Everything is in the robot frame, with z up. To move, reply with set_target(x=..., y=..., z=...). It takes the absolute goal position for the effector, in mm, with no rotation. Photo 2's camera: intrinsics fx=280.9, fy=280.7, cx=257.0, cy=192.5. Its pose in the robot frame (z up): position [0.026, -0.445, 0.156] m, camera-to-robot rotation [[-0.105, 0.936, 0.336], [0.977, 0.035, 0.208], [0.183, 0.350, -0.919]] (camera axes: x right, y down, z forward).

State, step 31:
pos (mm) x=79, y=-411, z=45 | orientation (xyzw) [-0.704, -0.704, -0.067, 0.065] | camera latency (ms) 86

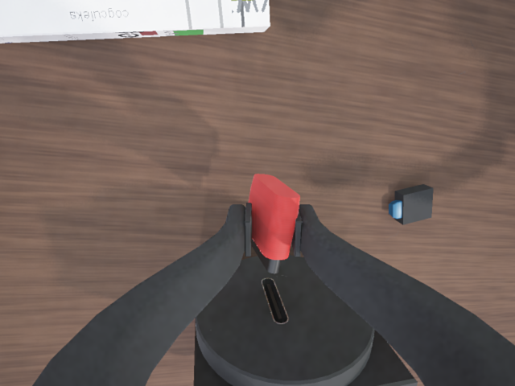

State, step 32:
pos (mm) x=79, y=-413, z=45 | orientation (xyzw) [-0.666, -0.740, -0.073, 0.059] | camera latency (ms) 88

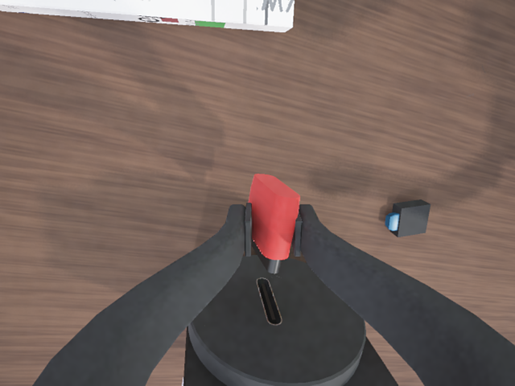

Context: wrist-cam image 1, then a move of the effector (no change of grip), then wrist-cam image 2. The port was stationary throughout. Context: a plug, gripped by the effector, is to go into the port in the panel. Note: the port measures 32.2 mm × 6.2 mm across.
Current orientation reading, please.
[-0.666, -0.740, -0.073, 0.059]

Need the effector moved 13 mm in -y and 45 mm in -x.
set_target(x=34, y=-426, z=45)

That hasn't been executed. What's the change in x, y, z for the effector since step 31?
x=0, y=-2, z=0
